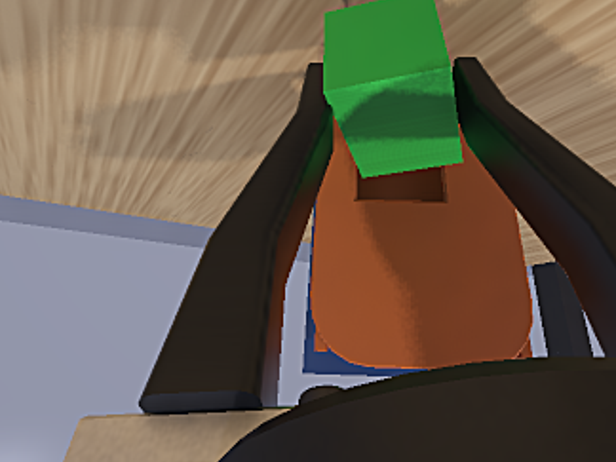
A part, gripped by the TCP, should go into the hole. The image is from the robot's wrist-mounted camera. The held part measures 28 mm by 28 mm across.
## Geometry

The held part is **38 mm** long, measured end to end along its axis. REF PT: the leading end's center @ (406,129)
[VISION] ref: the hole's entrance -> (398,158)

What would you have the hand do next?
Swing the part's rear end 17 degrees right and 6 degrees toward the camera, pivoting on its leading end. Roll it 4 degrees clockwise, as seen from its rear end. Then push it straight in.
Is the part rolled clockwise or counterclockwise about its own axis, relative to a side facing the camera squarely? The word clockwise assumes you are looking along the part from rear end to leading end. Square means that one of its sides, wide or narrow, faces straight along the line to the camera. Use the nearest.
Clockwise
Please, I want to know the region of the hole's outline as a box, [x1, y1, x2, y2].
[356, 120, 444, 200]
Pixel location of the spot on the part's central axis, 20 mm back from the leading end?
(394,86)
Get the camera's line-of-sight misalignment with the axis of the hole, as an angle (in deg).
24
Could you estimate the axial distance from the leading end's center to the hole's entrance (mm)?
22.1
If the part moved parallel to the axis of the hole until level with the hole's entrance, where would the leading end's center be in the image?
(398,159)
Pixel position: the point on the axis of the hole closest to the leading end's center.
(406,129)
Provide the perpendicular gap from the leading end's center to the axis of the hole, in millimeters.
0.2
